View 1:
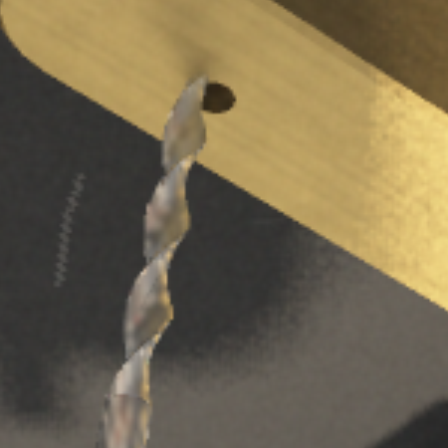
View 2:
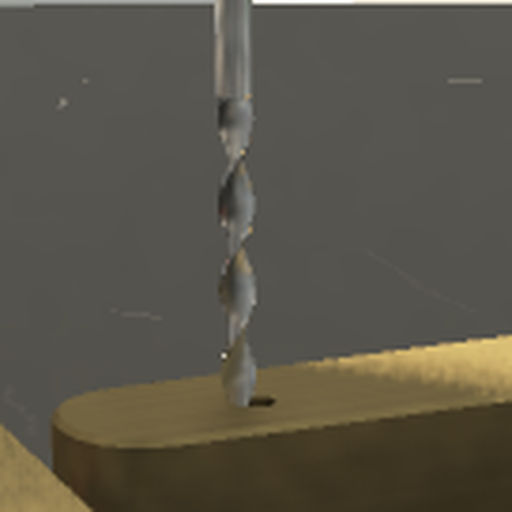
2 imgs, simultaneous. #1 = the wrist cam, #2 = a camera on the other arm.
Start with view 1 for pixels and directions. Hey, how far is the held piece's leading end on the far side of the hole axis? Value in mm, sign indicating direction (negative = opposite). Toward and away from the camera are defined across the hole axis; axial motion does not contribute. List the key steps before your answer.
View 1: leading end at (195, 85), hole at (212, 97)
View 2: leading end at (238, 401), hole at (257, 401)
Let g be the gap along the axis, d the offset away from view 1's camera, and s the offset to the right in view 1
s ≈ -1.4 mm
In view 1 it looks -0.6 mm out along the axis: 0.74 g + 0.67 d = -0.6
In view 2 it looks 0.0 mm out along the axis: 0.96 g - 0.18 d + 0.23 s = 0.0
Solving: g = 0.1 mm, d = -1.0 mm
Answer: -1.0
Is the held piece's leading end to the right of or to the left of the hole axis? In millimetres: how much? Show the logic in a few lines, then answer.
Leading end at (195, 85), hole at (212, 97)
Gap along the axis ≈ 0.1 mm
Pushed straight in, it lands at (196, 83)
Its miss has a component of 19.3 px left
Scale that way ≈ 13.3 px/mm
Offset = 19.3 / 13.3 = 1.5 mm
Answer: left, 1.5 mm
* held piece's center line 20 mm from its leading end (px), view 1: (151, 299)
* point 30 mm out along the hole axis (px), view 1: (145, 432)
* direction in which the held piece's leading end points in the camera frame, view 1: [0.19, -0.84, 0.51]
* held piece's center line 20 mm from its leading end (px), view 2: (235, 191)
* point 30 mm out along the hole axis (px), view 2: (254, 82)
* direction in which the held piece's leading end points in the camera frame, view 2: [0.08, 0.96, 0.28]
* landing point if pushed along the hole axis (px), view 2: (238, 403)
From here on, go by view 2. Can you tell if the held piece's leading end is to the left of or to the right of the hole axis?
left
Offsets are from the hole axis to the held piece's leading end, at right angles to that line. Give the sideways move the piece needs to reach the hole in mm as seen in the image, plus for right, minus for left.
+1.8 mm
